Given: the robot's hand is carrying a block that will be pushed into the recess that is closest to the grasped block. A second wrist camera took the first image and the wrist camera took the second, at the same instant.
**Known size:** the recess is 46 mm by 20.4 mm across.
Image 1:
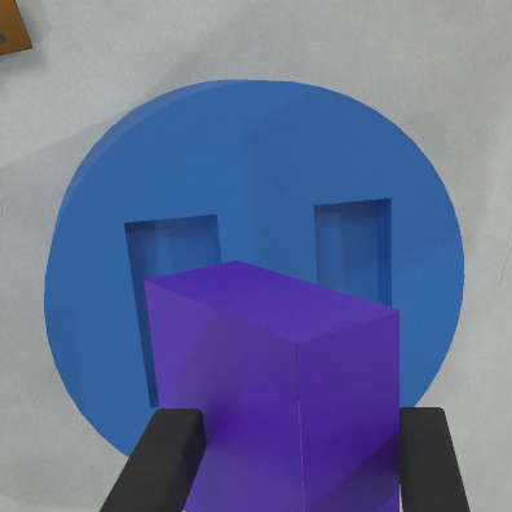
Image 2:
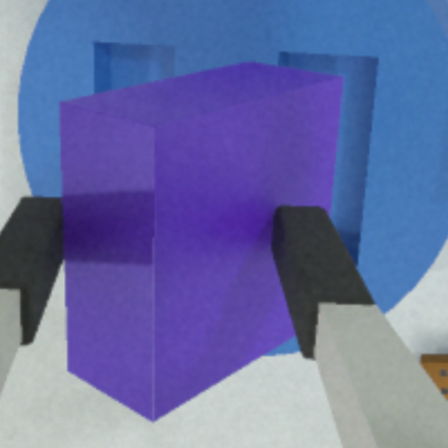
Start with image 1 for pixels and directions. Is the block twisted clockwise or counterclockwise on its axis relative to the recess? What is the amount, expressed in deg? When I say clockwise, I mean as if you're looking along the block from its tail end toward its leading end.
clockwise, 1°

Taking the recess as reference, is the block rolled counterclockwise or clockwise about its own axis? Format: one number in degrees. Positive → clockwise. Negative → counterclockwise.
1

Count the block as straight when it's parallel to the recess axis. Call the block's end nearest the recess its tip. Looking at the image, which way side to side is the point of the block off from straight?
Left

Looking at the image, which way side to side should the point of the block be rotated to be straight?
Right

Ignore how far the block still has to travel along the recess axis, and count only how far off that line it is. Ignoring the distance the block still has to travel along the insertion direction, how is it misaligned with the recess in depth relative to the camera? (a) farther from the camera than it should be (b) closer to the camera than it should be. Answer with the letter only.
a

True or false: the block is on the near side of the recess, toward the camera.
False
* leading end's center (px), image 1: (203, 380)
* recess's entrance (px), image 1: (182, 314)
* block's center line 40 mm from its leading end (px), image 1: (336, 457)
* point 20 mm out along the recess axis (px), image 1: (194, 344)
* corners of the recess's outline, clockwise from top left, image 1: (123, 222), (216, 214), (233, 393), (150, 408)
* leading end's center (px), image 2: (284, 192)
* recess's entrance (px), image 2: (319, 161)
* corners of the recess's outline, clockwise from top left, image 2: (278, 51), (378, 56), (357, 266), (267, 252)
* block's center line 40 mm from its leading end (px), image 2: (126, 256)
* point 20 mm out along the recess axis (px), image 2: (298, 187)
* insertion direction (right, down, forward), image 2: [0.42, -0.31, 0.85]
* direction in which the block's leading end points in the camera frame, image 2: [0.72, -0.26, 0.64]
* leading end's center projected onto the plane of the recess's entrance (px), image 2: (321, 148)
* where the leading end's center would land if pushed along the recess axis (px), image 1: (183, 325)
